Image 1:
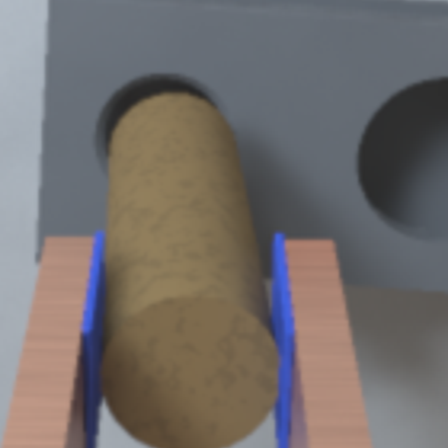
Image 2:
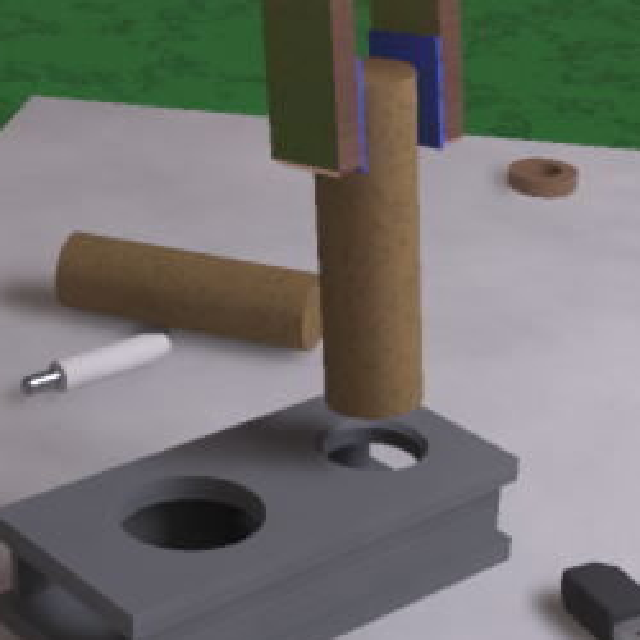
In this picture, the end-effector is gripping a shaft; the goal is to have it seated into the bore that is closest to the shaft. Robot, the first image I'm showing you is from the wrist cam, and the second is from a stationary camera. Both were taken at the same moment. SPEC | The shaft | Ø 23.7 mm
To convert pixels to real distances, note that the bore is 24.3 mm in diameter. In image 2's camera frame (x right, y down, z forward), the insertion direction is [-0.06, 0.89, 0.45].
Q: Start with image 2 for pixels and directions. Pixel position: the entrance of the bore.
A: (371, 443)
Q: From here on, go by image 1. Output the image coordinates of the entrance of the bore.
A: (164, 141)
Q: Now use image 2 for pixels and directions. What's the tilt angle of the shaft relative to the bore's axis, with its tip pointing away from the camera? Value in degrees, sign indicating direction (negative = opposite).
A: -1.0
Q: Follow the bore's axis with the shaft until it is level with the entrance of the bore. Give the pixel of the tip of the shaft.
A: (371, 448)
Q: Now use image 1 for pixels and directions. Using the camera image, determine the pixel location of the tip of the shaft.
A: (173, 154)
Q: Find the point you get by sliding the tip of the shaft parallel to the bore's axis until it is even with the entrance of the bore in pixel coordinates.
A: (174, 133)
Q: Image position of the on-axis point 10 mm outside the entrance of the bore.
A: (163, 156)
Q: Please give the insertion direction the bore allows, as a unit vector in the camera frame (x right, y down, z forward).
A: [0.00, -0.25, 0.97]
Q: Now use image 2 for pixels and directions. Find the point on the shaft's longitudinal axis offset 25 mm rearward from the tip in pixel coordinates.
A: (370, 301)
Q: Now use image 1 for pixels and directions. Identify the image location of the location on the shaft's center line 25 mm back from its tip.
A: (177, 208)
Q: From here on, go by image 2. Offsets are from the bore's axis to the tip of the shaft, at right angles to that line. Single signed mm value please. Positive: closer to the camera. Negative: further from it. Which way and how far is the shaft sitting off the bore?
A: 3
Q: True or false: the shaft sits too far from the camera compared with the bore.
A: False
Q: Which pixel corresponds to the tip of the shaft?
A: (374, 397)
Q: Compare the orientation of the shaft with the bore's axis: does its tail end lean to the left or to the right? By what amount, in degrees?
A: left, 4.7°
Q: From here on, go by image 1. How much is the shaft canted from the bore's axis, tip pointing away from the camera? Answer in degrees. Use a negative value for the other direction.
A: -4.0
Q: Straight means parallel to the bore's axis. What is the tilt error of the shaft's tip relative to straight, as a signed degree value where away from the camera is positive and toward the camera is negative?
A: -4.0°
